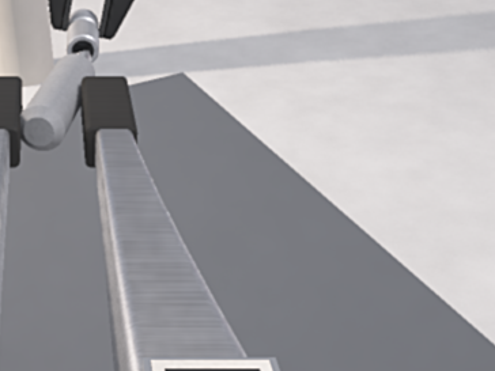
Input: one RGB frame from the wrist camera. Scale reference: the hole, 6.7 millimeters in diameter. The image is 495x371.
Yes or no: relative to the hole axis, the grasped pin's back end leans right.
no
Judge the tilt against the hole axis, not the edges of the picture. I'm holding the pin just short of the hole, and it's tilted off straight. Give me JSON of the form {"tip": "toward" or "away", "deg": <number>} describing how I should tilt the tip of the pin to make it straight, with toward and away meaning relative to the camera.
{"tip": "toward", "deg": 6}
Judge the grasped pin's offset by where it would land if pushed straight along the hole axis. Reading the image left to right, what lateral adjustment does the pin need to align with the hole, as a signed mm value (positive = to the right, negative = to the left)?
-1.5 mm
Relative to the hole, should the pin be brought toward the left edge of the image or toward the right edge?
It should be brought toward the left edge.
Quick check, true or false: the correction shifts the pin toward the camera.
False
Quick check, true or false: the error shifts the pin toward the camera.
True
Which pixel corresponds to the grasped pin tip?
(87, 52)
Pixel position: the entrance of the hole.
(82, 50)
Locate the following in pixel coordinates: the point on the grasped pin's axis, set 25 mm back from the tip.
(70, 80)
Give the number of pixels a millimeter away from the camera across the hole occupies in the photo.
3.2
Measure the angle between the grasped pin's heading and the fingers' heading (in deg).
15
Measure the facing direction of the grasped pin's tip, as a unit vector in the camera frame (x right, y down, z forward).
[0.23, -0.35, 0.91]
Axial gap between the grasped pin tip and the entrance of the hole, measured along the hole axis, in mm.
4.4 mm
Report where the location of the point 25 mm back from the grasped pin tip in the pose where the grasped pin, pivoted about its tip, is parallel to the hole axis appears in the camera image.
(88, 89)
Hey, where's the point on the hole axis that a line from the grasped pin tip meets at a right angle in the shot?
(82, 56)
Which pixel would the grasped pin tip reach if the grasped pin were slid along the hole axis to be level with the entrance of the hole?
(87, 46)
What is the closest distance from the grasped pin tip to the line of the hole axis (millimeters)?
2.1
